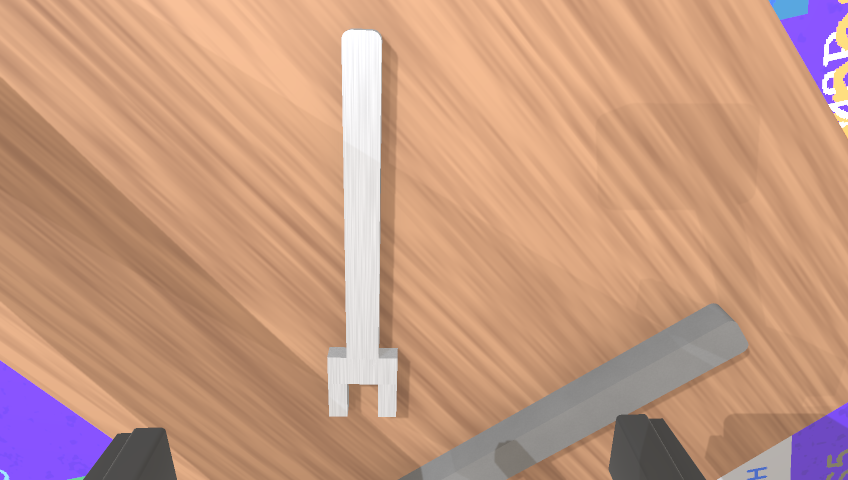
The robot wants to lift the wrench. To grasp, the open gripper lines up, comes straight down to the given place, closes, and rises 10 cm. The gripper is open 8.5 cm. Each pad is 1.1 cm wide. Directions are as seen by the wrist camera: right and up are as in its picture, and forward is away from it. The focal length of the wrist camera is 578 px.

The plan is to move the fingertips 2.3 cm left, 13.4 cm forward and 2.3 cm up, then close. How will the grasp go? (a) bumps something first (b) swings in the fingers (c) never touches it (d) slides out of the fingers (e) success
c

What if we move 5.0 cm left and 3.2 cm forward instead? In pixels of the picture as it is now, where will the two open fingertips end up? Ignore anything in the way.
[26, 407] and [371, 398]

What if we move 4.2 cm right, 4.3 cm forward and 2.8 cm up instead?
[401, 288] and [716, 281]

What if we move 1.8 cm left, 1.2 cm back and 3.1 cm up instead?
[37, 300] and [530, 289]

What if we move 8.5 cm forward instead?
[281, 362] and [531, 356]

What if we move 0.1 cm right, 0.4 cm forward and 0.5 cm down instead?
[185, 476] and [610, 463]
